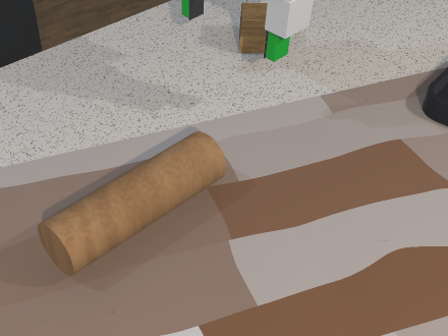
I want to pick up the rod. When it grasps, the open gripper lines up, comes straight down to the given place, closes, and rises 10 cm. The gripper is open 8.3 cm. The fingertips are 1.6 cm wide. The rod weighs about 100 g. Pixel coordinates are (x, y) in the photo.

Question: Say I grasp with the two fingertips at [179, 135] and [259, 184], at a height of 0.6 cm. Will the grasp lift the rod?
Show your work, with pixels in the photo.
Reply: Way in: clear.
Between the pads: nothing. They close 0.6 cm to the side of it.
Answer: No.
